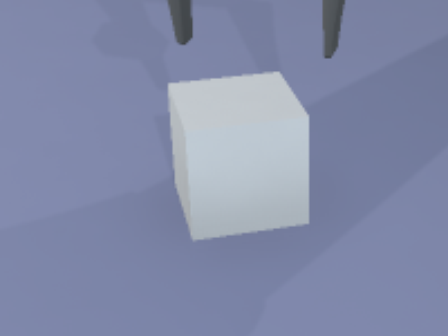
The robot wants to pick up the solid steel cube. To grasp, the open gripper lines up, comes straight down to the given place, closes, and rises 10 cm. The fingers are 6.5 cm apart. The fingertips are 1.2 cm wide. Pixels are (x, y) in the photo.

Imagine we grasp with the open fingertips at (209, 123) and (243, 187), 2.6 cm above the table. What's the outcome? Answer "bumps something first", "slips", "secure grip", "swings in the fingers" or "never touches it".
secure grip
